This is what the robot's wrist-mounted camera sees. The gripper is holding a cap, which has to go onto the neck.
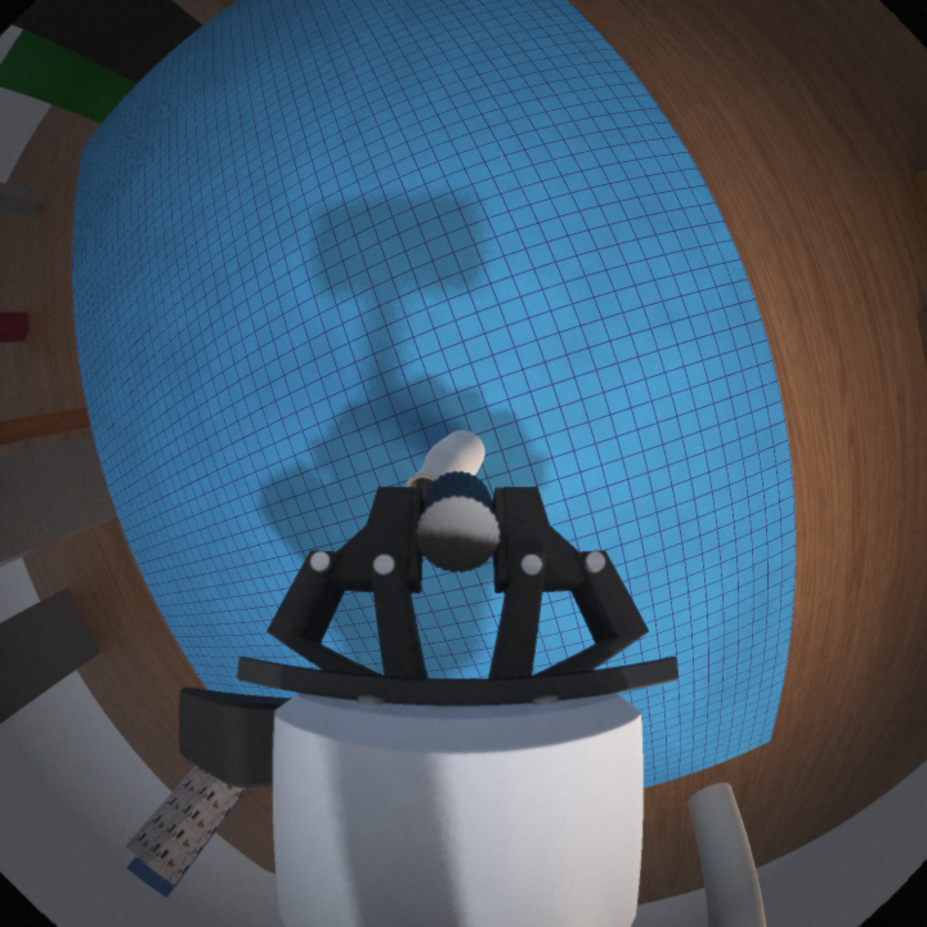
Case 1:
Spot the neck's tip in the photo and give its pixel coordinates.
[424, 495]

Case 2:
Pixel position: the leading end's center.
[457, 503]

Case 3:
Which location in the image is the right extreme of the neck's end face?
[445, 496]

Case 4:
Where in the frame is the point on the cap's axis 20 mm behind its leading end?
[457, 530]

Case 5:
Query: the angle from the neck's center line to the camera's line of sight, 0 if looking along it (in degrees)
23°

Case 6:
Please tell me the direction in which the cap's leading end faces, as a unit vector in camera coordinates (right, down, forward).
[0.00, -0.19, 0.98]

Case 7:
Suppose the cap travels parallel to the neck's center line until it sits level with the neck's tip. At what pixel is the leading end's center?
[463, 492]

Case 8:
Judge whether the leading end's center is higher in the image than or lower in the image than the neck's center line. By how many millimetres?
higher, 1.5 mm

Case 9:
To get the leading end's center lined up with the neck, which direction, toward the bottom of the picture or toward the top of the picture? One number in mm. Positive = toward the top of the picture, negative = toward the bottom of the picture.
-1.5

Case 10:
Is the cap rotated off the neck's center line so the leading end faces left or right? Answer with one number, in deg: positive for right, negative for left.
-10

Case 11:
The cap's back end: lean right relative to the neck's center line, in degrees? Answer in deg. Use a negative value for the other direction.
10

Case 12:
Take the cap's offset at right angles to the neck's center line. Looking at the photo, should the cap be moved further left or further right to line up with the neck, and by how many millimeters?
Further left, 12.3 mm

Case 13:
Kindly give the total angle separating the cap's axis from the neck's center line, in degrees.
10°
